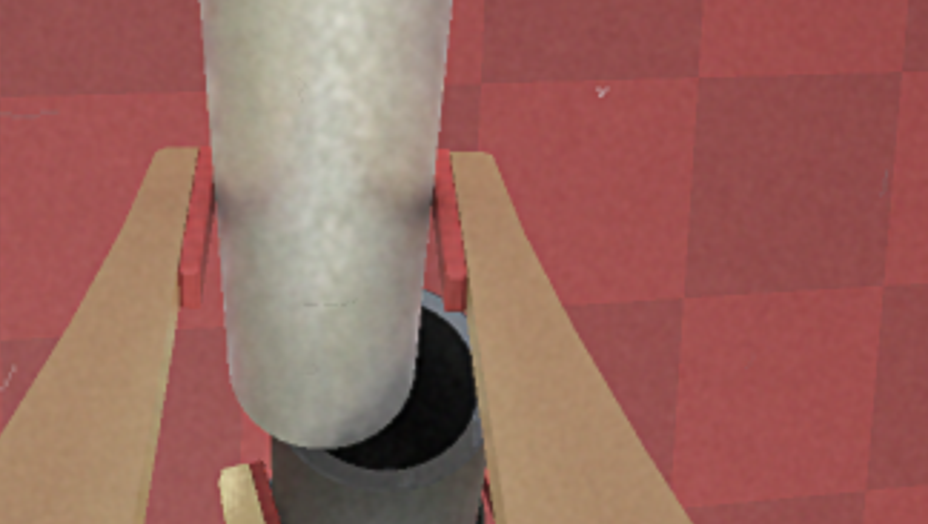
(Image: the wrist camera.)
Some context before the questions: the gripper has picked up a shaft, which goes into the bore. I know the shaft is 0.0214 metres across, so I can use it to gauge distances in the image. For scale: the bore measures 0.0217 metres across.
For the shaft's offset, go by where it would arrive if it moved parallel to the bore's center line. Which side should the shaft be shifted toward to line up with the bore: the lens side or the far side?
the lens side
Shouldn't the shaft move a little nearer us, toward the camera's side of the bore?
Yes
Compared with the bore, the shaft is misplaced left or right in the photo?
Left
